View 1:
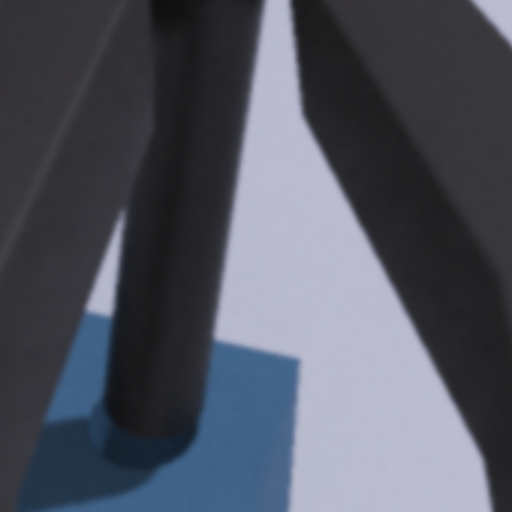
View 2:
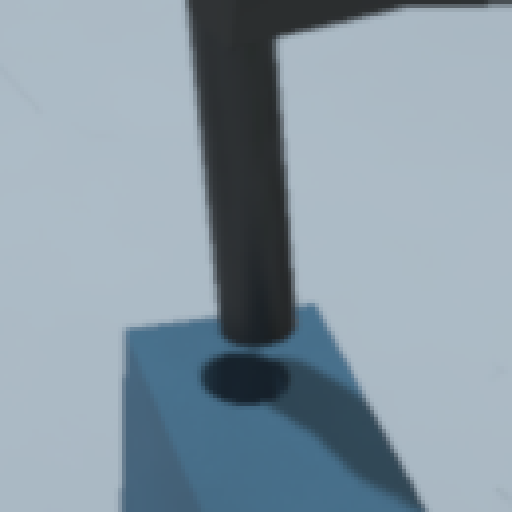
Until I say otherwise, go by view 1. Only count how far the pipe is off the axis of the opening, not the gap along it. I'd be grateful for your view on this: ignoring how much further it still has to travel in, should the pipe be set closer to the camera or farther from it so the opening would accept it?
farther

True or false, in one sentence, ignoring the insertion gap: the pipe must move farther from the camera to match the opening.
True, it must move farther from the camera.

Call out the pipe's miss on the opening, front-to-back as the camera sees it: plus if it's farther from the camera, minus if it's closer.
-2.6 mm

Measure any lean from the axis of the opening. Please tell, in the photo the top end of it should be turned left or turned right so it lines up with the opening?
left

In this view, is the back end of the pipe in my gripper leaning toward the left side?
No

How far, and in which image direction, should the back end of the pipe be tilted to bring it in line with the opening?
5° to the left

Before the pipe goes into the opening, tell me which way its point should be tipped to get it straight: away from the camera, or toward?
Away

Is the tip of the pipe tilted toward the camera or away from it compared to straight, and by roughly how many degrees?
Toward the camera, 5°

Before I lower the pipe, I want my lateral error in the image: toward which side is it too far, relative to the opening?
The right.

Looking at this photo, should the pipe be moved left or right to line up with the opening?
It should be moved left.
